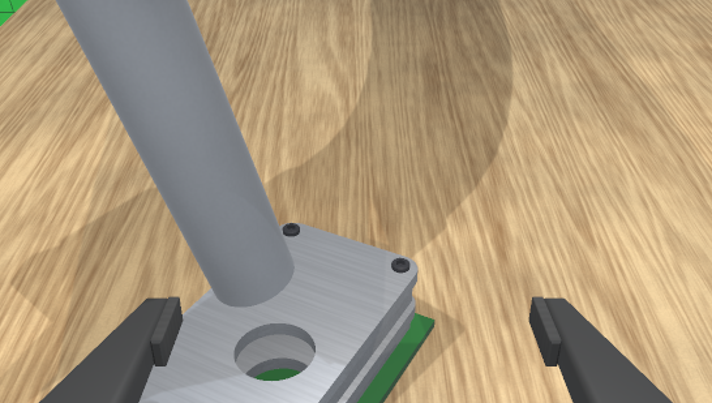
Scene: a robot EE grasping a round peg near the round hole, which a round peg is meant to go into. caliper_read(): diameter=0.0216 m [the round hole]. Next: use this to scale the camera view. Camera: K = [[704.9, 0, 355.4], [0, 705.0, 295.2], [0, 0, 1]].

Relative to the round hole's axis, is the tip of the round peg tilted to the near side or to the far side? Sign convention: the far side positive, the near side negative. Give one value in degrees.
3
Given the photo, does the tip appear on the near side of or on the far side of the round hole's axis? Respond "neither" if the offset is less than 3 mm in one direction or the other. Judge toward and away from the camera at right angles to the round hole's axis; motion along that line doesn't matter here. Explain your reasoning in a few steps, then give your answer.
Tip at (253, 275), round hole at (274, 350)
Gap along the axis ≈ 23.2 mm
Pushed straight in, it lands at (262, 342)
Its miss has a component of 9.6 px to the far side
Scale that way ≈ 2.62 px/mm
Offset = 9.6 / 2.62 = 3.7 mm
So: Far side
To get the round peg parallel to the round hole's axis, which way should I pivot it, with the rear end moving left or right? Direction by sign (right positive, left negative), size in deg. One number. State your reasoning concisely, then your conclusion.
Tip at (253, 275)
50 mm back along its center line: (170, 98)
If it were straight, that would be at (228, 81)
The difference has a component of 60.2 px left
At about 5.11 px/mm, that's 60.2 / 5.11 = 11.8 mm
Its rear end leans asin(11.8 / 50) = 14° that way, so its tip points right
So: 14
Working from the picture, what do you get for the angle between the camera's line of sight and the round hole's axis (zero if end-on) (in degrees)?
45 degrees
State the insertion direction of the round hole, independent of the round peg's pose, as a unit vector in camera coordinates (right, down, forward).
[0.01, 0.76, 0.65]
